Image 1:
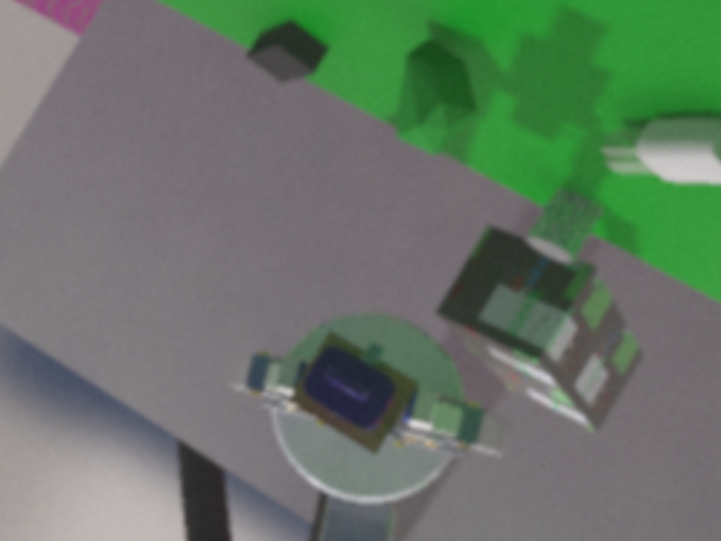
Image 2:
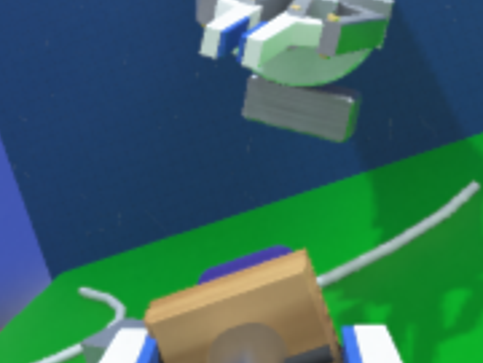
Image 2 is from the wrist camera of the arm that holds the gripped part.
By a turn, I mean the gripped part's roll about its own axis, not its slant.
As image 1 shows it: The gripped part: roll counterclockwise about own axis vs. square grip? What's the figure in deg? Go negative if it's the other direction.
-18
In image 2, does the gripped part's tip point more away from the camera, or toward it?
Away
